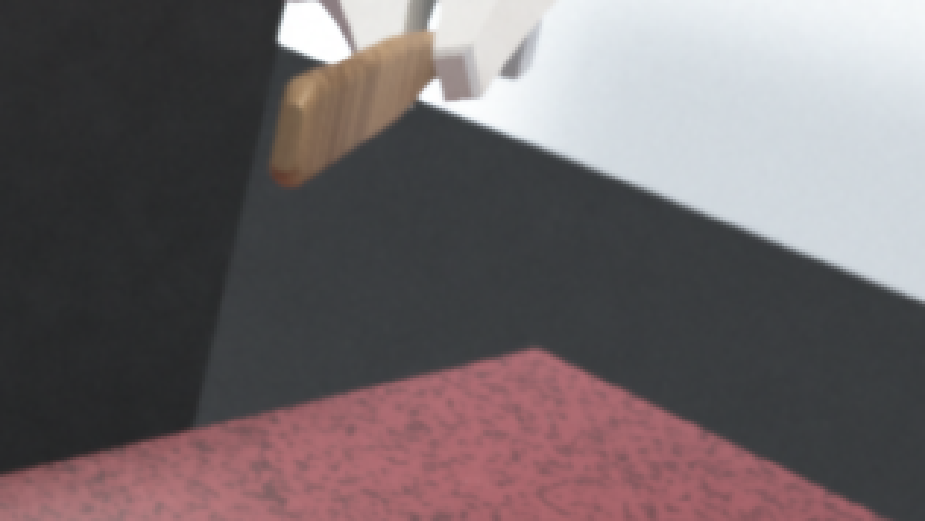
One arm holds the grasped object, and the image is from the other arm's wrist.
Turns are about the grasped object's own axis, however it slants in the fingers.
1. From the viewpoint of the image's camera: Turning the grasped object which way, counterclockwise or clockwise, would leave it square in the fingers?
Counterclockwise
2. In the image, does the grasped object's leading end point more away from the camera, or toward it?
Toward
